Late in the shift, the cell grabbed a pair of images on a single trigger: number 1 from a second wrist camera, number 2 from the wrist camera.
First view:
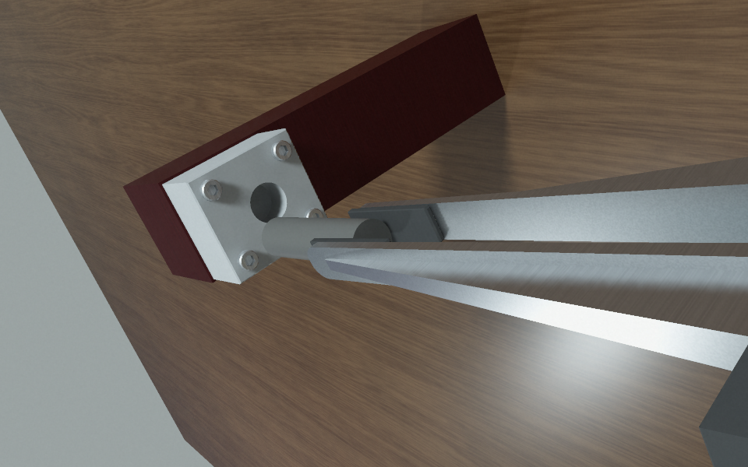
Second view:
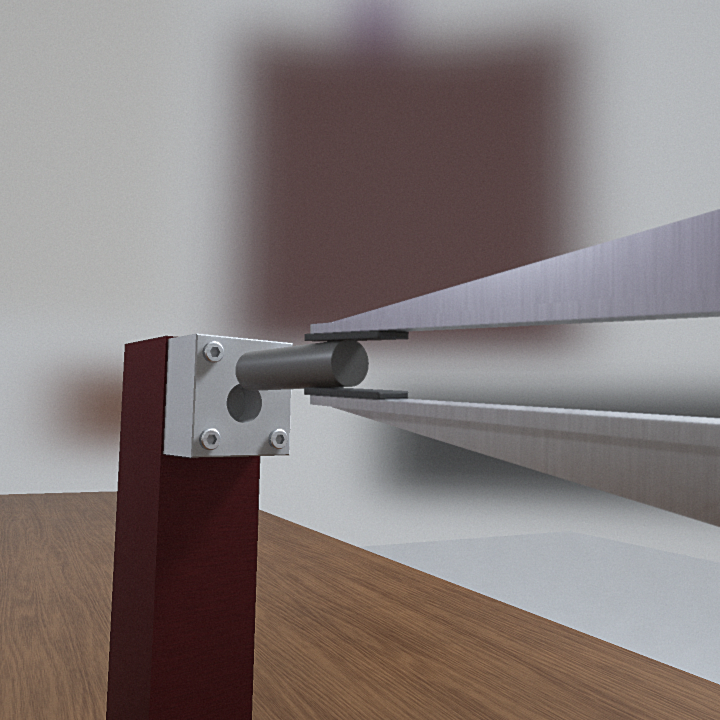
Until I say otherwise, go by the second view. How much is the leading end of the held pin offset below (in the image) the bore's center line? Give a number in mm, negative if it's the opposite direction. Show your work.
Tip at (252, 371), bore at (244, 402)
Gap along the axis ≈ 16.3 mm
Pushed straight in, it lands at (226, 373)
Its miss has a component of 30.4 px up in the image
Scale that way ≈ 3.12 px/mm
Offset = 30.4 / 3.12 = 9.7 mm
=> -9.7
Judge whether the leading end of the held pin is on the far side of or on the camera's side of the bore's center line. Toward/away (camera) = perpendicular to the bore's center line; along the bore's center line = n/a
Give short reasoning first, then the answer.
The second view: tip at (252, 371), bore at (244, 402)
The first view: tip at (279, 236), bore at (268, 202)
Let g be the gap along the axis, d the offset away from the second view's camera, and s the offset downward in the second view
s ≈ -9.7 mm
In the second view it looks 2.5 mm out along the axis: 0.49 g + 0.87 d + 0.04 s = 2.5
In the first view it looks 2.9 mm out along the axis: 0.46 g - 0.48 d + 0.75 s = 2.9
Solving: g = 16.1 mm, d = -5.8 mm
=> Camera's side
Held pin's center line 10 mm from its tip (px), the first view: (296, 238)
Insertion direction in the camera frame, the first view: [-0.59, -0.03, 0.81]
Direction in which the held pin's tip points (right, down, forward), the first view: [-0.59, -0.03, 0.81]
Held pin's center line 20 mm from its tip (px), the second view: (289, 368)
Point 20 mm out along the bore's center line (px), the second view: (277, 402)
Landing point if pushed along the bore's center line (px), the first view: (255, 235)
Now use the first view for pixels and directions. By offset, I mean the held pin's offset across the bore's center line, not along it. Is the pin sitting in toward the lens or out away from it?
in
